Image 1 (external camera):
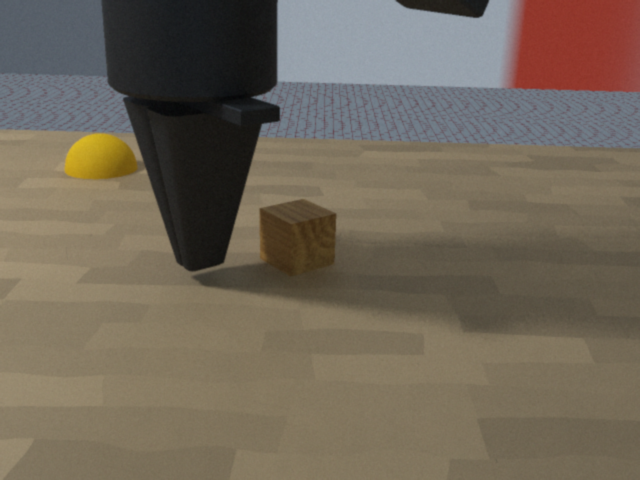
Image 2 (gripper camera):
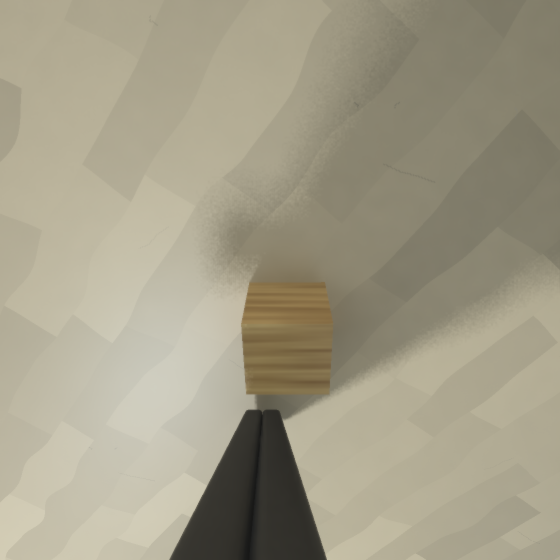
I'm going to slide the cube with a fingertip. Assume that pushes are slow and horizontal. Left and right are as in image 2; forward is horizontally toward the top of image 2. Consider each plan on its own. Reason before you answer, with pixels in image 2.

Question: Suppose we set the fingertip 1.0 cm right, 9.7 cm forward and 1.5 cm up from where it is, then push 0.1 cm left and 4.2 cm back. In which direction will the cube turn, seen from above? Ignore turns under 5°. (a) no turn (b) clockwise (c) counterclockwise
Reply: Center of mass: (287, 335)
Path: (291, 181) to (287, 327)
The line of the push goes through the center of mass.
That leaves almost no lever to turn it.
Answer: a

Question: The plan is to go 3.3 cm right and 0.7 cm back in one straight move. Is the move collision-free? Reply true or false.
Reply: Path of the gripper's tip: (263, 424) to (347, 437)
Height above the table: 0.6 cm to 0.6 cm
Nothing is in the way.
Answer: true

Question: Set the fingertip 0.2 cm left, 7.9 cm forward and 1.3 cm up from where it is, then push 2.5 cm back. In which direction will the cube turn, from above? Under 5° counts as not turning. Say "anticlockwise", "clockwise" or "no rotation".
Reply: Center of mass: (287, 335)
Path: (247, 249) to (251, 326)
Looking along the push, its line passes 1.1 cm right of the center of mass.
Pushing on the right turns it counterclockwise.
Answer: anticlockwise
